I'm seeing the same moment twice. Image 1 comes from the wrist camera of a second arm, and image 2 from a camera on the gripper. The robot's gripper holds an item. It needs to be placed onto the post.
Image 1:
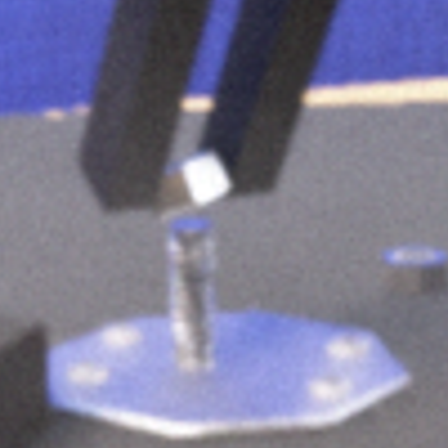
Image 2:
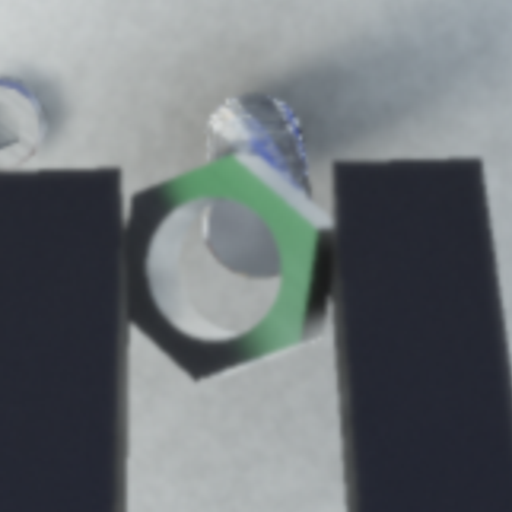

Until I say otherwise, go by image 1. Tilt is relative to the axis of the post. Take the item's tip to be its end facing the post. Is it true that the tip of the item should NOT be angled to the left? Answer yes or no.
no

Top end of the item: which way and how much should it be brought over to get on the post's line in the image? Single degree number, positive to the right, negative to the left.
21°

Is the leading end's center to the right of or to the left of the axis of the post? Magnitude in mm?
0.3 mm left

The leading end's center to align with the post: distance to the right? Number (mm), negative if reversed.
+0.3

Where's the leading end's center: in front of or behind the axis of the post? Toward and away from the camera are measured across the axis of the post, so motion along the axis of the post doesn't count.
In front
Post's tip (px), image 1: (191, 223)
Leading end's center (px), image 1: (189, 203)
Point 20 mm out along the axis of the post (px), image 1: (189, 71)
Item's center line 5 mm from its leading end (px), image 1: (174, 167)
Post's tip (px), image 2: (259, 225)
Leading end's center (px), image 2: (242, 264)
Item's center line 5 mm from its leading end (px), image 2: (214, 267)
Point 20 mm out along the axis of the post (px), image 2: (266, 343)
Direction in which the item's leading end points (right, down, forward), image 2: [0.29, 0.17, 0.94]
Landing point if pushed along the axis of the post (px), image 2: (241, 248)
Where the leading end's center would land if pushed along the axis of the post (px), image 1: (189, 226)

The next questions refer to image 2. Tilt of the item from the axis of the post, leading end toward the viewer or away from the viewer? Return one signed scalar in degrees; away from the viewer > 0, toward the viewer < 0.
+15

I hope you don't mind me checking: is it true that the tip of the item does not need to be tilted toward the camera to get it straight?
No
